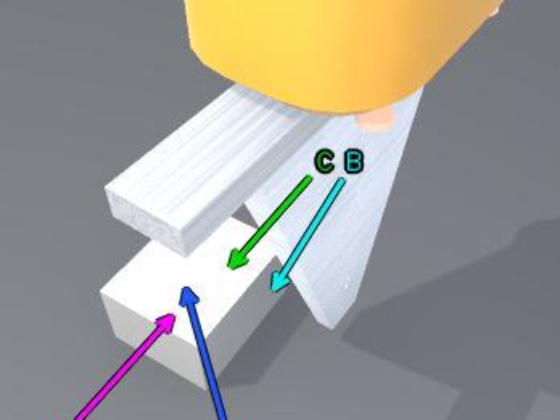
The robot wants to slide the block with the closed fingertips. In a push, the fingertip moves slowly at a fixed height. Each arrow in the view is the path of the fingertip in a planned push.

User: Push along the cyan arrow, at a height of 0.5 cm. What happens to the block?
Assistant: It slides, and turns clockwise by about 25° (seen from above).
